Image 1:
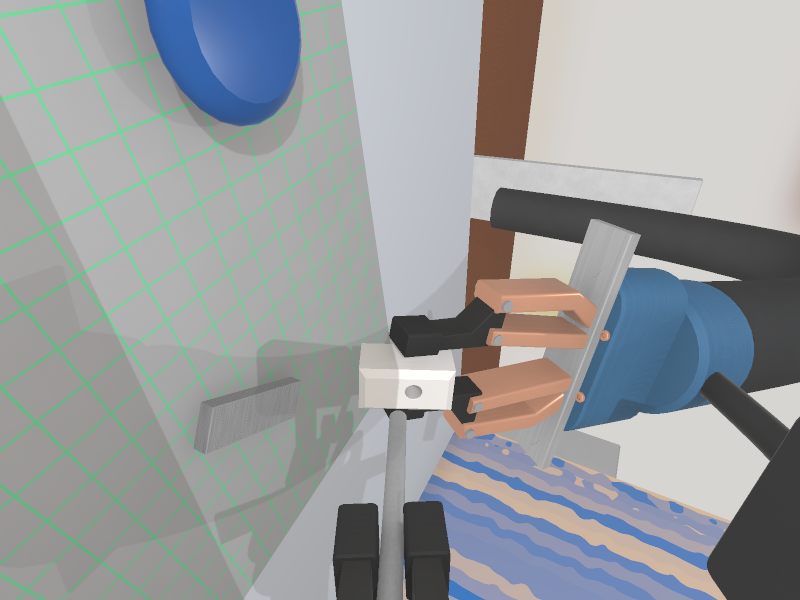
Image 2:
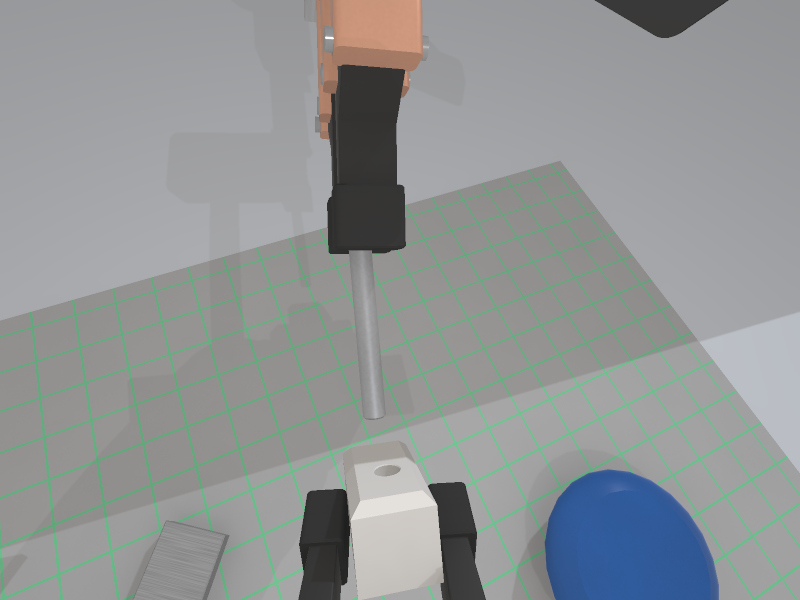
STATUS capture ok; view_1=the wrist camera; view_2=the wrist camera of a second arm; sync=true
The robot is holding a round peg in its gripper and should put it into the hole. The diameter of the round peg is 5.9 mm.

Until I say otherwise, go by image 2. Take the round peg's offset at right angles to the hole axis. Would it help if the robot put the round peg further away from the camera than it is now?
No

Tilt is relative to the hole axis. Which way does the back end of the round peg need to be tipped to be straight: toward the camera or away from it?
The back end needs to be tipped toward the camera.

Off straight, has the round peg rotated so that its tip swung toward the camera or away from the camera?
Toward the camera

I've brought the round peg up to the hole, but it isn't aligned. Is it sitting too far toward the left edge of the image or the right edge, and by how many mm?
The left edge, 1.8 mm

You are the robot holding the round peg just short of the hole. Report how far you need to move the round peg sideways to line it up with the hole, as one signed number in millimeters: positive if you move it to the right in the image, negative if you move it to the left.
+1.8 mm

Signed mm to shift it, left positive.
-1.8 mm
